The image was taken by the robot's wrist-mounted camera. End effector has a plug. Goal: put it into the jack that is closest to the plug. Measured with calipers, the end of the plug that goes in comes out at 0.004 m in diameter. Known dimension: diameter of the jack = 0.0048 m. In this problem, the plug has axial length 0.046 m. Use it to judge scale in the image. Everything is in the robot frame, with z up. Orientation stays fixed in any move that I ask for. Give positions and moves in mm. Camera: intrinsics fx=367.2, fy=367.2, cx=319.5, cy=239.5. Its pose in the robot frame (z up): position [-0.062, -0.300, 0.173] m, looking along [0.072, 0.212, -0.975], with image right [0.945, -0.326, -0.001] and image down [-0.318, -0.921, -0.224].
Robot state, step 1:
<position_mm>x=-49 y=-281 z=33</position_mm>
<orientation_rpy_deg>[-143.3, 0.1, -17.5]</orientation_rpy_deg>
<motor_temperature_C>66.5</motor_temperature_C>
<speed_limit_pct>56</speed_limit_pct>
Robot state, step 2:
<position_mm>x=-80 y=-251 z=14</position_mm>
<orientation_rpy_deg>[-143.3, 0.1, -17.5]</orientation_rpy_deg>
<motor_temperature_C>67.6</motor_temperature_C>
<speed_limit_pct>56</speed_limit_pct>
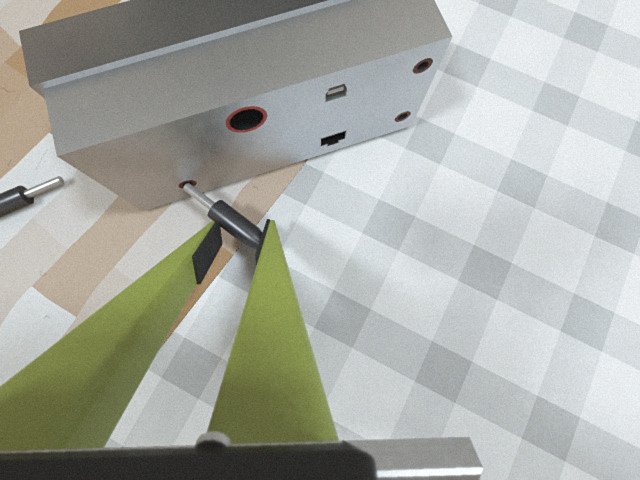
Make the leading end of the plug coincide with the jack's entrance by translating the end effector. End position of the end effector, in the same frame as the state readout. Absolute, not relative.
x=-79 y=-250 z=13

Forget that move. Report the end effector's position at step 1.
x=-49 y=-281 z=33
